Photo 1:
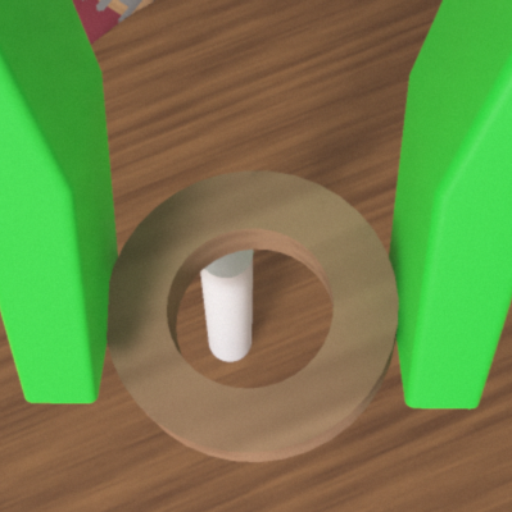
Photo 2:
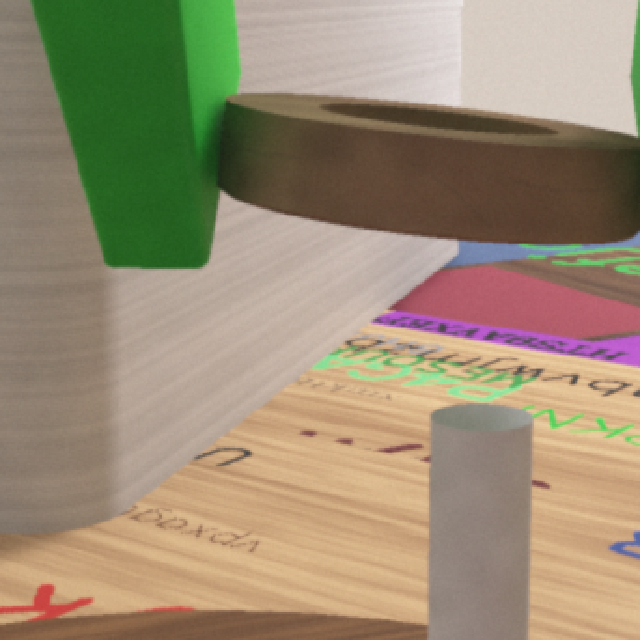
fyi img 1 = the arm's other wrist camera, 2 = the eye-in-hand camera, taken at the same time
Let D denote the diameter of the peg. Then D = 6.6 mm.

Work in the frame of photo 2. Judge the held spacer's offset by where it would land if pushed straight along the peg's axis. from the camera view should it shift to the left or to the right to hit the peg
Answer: to the right
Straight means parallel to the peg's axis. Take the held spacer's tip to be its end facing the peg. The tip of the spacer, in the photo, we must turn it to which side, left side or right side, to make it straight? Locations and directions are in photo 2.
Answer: right
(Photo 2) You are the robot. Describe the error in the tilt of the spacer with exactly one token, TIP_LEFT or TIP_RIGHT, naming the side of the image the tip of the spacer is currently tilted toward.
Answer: TIP_LEFT
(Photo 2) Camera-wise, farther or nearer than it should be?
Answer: Farther
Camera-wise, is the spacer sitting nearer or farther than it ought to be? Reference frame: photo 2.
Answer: farther
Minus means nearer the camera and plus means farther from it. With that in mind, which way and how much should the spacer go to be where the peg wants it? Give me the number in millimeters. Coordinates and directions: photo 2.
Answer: -12 mm
